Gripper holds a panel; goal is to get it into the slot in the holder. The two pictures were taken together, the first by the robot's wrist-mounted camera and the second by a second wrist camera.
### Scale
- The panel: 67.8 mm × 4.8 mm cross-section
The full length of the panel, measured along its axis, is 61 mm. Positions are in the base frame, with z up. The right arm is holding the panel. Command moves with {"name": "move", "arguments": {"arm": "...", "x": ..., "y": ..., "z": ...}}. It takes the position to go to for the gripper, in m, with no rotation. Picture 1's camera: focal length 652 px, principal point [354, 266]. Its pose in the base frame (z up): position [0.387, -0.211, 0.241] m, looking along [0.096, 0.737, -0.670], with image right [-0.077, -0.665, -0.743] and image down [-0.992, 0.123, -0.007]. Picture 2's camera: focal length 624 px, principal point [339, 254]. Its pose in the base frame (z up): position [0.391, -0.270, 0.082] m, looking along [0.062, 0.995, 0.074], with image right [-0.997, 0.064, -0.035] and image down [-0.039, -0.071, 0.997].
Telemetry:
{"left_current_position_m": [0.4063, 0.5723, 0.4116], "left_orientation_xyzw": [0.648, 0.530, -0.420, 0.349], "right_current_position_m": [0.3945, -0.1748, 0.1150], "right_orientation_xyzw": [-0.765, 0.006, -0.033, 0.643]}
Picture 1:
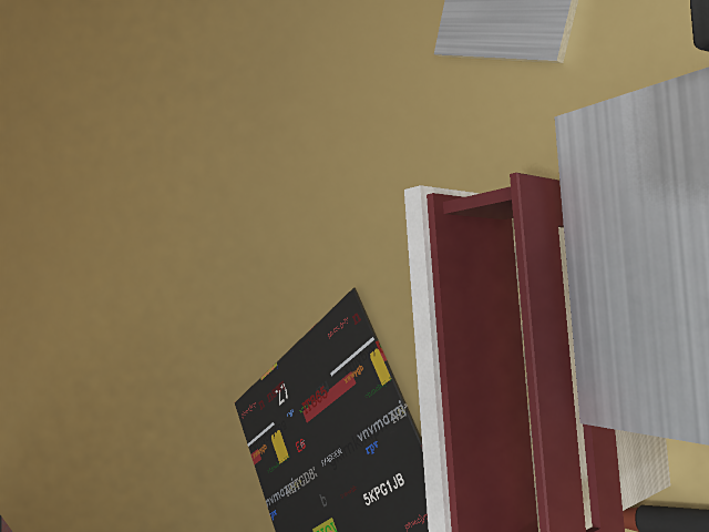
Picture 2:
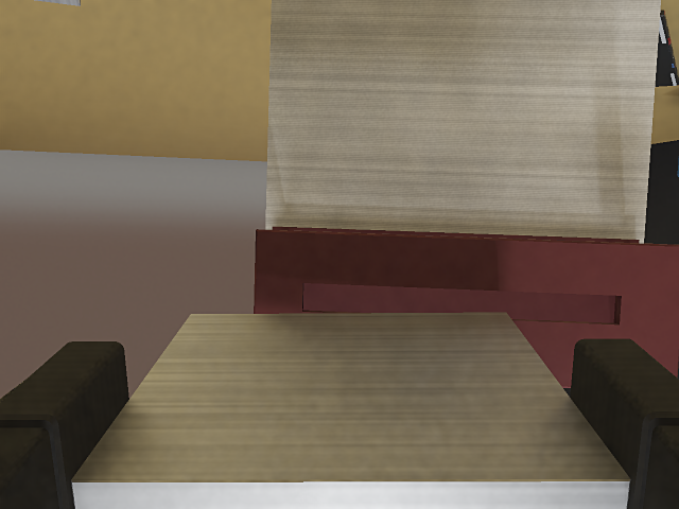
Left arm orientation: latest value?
[0.648, 0.530, -0.420, 0.349]
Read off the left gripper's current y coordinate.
0.5723 m
